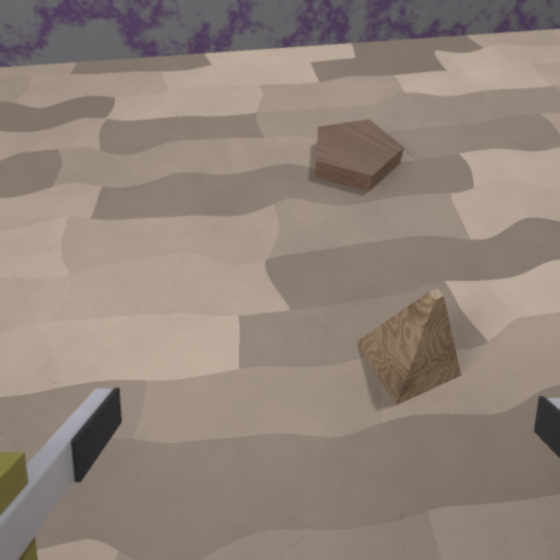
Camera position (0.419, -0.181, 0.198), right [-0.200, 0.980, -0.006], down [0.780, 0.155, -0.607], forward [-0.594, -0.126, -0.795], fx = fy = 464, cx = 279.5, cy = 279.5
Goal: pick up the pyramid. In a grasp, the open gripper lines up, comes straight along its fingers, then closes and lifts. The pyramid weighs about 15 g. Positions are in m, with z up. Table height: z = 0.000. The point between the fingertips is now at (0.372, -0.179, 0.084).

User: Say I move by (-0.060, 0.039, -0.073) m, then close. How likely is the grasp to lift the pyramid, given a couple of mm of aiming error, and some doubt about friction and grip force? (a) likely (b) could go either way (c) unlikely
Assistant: b

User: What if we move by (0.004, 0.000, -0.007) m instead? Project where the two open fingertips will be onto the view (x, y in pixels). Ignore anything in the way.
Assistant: (121, 430) and (526, 439)

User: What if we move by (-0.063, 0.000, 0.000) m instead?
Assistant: (196, 229) and (511, 234)

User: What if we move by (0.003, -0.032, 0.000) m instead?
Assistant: (0, 392) and (405, 400)
